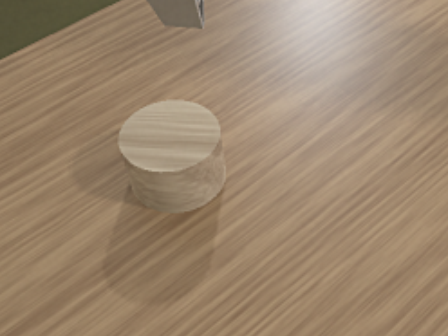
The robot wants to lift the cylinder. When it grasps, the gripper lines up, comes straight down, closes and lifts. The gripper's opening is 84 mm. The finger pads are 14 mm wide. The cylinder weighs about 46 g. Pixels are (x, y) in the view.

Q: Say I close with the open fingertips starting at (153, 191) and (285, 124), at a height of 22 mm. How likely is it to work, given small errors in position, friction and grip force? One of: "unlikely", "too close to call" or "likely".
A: unlikely
